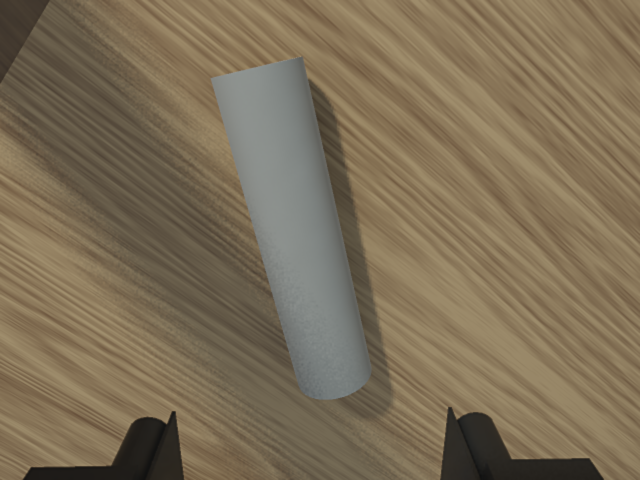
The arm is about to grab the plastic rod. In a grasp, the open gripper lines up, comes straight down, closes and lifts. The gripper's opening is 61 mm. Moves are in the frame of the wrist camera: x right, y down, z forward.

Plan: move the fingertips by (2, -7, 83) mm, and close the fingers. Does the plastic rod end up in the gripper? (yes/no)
yes

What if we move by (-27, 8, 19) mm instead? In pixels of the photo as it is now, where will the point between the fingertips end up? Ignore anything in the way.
(215, 450)

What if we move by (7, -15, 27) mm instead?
(337, 357)

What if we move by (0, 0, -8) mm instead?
(312, 464)

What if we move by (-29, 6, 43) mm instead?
(222, 413)

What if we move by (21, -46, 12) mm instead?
(395, 250)

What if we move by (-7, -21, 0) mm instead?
(283, 360)

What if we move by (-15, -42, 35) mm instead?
(265, 260)
